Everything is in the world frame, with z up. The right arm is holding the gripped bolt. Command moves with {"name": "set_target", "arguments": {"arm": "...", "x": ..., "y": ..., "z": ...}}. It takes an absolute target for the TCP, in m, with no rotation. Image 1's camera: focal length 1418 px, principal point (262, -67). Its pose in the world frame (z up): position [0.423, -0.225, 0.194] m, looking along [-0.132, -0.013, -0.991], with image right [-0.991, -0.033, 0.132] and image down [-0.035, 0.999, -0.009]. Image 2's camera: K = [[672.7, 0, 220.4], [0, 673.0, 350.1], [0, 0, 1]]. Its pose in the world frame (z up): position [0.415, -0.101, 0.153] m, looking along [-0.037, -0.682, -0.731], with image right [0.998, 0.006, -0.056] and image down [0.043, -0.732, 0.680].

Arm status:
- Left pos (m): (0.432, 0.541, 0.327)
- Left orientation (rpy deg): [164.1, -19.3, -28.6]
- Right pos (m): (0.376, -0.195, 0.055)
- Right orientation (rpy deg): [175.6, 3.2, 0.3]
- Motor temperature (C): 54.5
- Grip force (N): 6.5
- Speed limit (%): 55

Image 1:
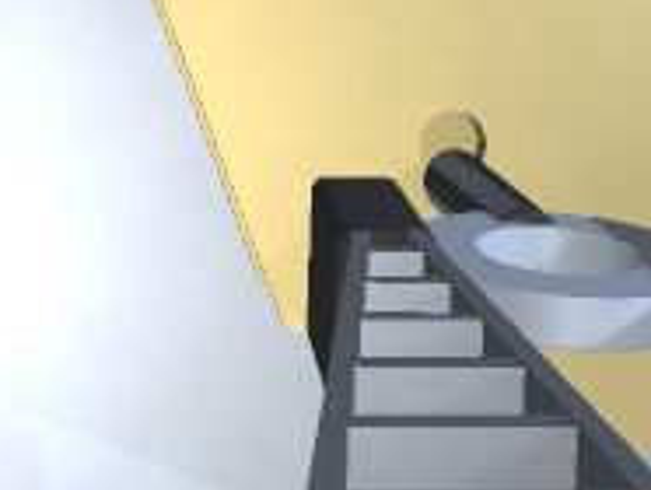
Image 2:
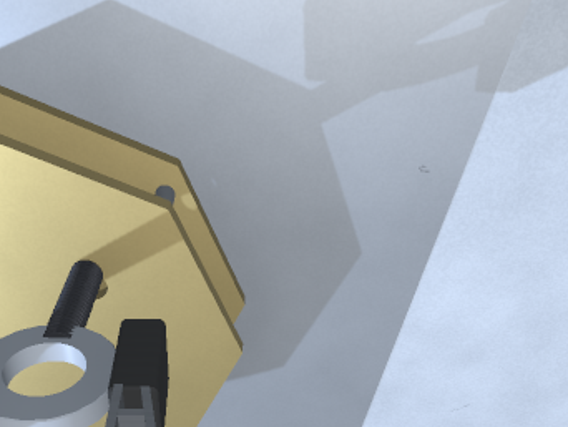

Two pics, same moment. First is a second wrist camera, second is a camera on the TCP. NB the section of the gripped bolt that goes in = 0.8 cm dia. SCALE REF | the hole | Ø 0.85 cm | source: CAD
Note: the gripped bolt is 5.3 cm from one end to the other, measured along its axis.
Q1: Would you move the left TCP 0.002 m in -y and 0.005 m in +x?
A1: {"name": "set_target", "arguments": {"arm": "left", "x": 0.437, "y": 0.539, "z": 0.327}}
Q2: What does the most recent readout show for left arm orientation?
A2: [164.1, -19.3, -28.6]
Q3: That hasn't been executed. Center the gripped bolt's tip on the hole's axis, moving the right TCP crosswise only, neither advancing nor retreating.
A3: {"name": "set_target", "arguments": {"arm": "right", "x": 0.376, "y": -0.199, "z": 0.055}}
